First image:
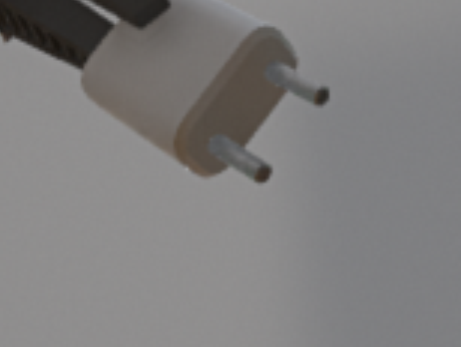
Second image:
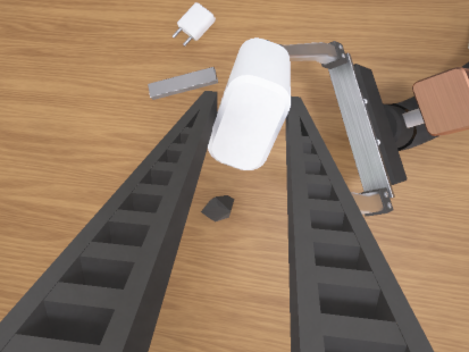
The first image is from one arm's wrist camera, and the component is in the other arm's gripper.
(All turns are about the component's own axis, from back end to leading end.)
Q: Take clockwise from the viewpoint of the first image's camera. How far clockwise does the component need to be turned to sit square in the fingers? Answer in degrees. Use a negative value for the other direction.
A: 17
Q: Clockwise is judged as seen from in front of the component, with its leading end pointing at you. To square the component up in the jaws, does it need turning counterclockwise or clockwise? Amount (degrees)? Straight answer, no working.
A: Clockwise, 17°
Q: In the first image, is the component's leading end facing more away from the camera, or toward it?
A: Toward
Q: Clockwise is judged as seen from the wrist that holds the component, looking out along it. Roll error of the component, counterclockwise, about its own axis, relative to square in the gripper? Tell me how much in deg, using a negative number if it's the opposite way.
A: -17
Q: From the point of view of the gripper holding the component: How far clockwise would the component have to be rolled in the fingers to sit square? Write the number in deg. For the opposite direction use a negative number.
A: -17
